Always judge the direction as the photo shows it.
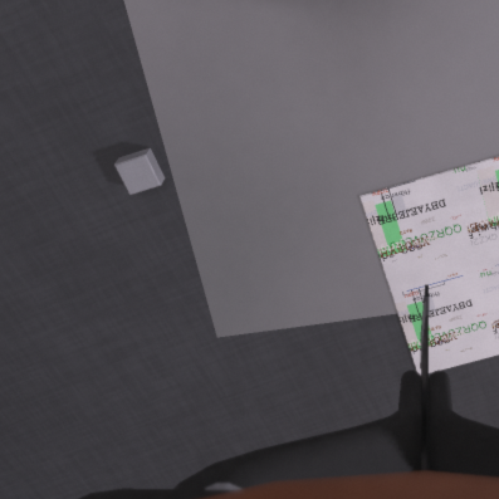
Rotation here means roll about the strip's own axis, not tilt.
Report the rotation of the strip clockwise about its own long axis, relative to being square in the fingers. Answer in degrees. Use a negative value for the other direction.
+4
